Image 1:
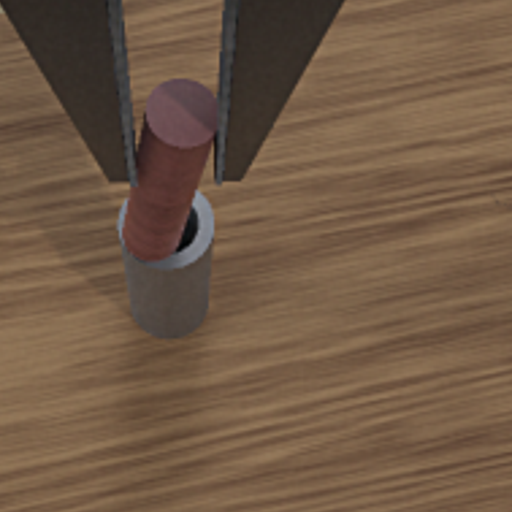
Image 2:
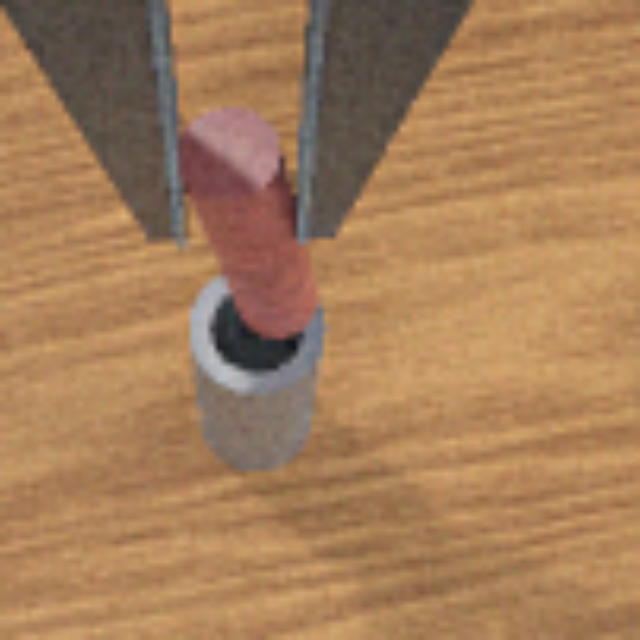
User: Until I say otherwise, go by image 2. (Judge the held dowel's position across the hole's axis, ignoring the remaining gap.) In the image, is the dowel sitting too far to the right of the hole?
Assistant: Yes
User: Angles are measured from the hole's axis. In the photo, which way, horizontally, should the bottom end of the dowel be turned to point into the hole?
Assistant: Left
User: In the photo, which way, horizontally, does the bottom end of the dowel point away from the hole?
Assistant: Right
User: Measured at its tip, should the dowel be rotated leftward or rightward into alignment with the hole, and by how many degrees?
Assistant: Leftward, 7°
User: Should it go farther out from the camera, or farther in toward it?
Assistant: Farther in toward the camera, 2.6 mm.
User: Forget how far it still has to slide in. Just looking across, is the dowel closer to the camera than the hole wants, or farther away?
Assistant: farther away
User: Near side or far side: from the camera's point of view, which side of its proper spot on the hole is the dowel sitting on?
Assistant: Far side
